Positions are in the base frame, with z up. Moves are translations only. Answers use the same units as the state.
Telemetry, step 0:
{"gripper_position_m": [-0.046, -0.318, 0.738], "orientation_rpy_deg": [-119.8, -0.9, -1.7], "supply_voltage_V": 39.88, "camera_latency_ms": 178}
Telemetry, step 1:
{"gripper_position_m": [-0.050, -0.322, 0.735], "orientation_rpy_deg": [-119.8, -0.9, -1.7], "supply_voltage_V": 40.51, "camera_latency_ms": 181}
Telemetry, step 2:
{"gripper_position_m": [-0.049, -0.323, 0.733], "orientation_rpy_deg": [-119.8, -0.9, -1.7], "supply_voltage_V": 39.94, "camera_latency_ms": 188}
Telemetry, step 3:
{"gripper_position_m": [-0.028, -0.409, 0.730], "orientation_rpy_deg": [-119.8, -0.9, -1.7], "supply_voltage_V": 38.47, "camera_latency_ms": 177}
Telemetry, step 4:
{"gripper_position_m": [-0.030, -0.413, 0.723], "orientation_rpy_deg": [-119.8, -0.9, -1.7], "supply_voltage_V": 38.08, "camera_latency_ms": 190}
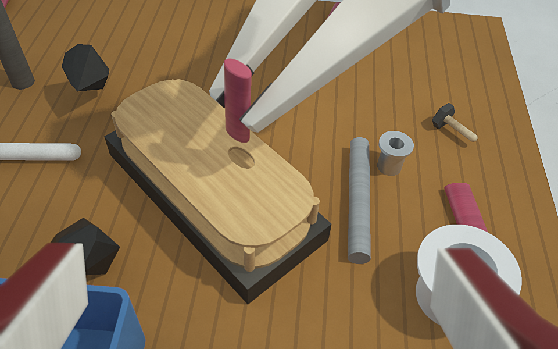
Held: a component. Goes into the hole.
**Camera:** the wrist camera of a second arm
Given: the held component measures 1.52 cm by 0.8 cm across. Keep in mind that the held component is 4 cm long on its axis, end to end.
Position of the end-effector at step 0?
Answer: [-0.046, -0.318, 0.738]

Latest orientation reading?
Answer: [-119.8, -0.9, -1.7]

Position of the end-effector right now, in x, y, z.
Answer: [-0.030, -0.413, 0.723]

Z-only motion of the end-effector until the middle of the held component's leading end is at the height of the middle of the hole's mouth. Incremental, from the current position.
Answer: [0.000, 0.000, -0.022]

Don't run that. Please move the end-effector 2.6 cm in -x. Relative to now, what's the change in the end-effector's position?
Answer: [-0.026, 0.000, 0.000]
